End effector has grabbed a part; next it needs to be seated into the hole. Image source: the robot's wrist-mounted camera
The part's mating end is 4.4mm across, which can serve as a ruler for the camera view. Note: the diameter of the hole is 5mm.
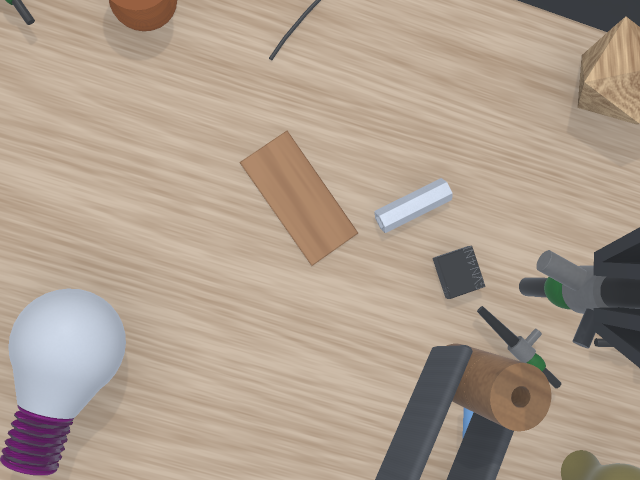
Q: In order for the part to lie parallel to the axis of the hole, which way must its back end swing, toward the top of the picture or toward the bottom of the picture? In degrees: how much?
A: down, 1°

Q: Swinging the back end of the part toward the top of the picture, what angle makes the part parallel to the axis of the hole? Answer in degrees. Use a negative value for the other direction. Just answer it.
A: -1

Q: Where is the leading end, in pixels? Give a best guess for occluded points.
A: [526, 286]

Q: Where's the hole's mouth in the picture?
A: [521, 397]

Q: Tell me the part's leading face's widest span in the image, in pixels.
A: 19 px

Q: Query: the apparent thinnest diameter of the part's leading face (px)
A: 17 px

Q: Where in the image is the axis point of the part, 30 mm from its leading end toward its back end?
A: [609, 290]

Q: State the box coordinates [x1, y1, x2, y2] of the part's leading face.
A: [518, 277, 535, 296]

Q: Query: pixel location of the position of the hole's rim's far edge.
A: [530, 399]

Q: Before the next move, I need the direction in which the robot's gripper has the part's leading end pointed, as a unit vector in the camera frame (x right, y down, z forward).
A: [-0.24, 0.04, 0.97]

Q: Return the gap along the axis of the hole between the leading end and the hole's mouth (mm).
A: 2.3 mm

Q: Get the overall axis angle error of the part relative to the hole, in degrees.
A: 1°
